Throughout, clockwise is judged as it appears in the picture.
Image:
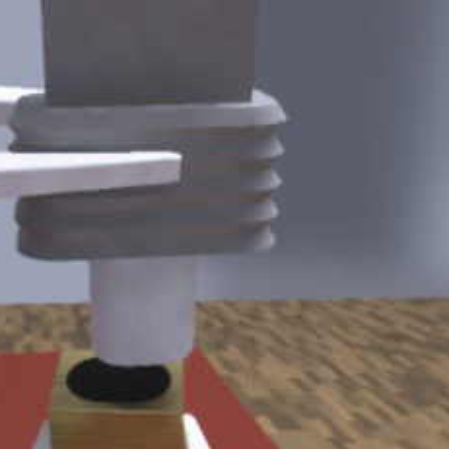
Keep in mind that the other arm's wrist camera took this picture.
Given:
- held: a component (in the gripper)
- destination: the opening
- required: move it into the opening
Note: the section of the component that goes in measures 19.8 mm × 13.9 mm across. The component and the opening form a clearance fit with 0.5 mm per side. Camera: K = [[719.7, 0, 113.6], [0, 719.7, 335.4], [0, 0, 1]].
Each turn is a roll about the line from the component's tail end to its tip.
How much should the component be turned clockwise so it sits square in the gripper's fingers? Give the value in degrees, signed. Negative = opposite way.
9
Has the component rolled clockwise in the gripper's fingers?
no
